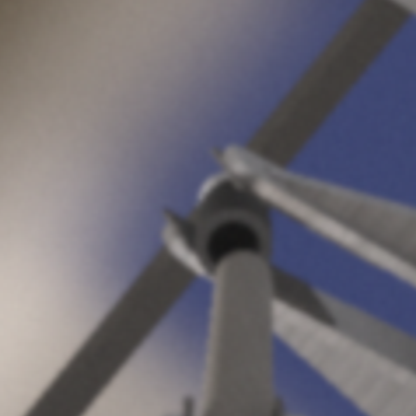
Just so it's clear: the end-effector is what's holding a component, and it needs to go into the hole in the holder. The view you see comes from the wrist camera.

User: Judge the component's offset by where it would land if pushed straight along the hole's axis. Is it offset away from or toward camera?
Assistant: Away
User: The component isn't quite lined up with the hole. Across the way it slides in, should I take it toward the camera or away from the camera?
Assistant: toward
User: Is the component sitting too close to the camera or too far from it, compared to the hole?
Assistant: Too far
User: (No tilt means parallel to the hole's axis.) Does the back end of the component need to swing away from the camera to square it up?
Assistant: Yes
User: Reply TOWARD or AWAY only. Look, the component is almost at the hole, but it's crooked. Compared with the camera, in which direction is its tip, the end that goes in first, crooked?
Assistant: AWAY
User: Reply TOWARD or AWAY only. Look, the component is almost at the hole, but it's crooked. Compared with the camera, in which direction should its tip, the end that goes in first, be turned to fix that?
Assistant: TOWARD
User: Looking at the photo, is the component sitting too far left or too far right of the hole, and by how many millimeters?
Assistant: Too far right, 1.6 mm
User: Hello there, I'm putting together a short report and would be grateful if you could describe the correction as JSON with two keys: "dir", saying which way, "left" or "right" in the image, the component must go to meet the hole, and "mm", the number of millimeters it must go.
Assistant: {"dir": "left", "mm": 1.6}
